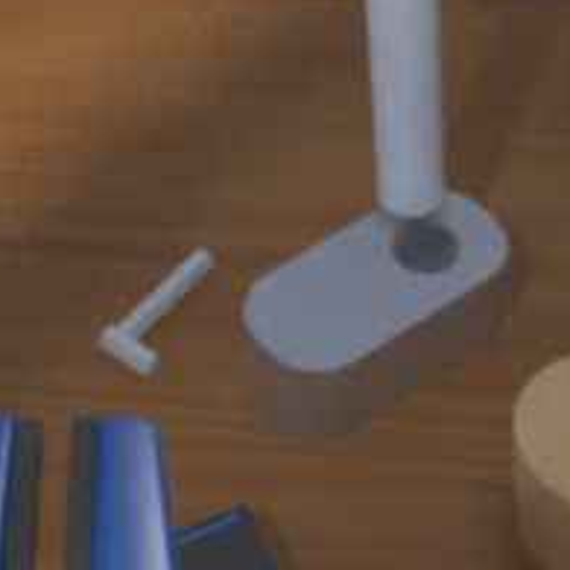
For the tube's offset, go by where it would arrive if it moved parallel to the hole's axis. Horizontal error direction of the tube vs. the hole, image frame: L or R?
L
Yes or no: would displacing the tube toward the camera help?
Yes
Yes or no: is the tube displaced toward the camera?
No
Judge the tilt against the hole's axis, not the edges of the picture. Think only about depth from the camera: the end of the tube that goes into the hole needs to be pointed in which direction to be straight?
Away from the camera
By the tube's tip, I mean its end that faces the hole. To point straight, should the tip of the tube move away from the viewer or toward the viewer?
away
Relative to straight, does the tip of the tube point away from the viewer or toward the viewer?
toward
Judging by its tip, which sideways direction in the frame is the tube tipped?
Right
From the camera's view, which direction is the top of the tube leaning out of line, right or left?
Left
